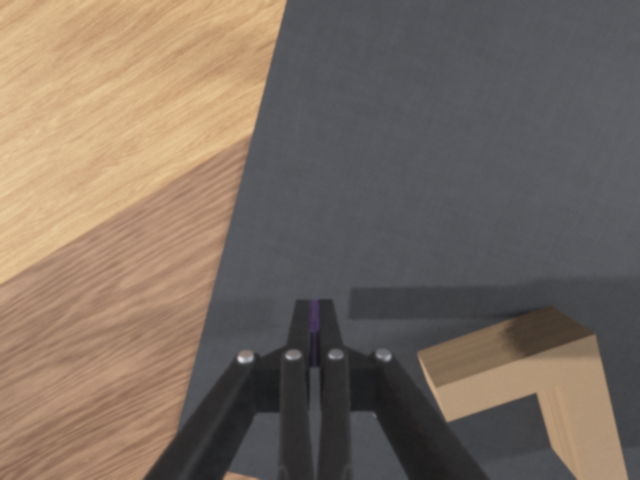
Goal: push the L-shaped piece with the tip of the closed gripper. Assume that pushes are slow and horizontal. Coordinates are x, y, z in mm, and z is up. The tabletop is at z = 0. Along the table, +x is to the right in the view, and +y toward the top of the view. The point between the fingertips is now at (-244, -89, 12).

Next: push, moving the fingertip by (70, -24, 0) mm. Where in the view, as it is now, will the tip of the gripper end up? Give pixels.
(464, 361)

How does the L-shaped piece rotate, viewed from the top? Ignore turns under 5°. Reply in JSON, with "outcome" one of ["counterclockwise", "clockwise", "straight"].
{"outcome": "counterclockwise"}
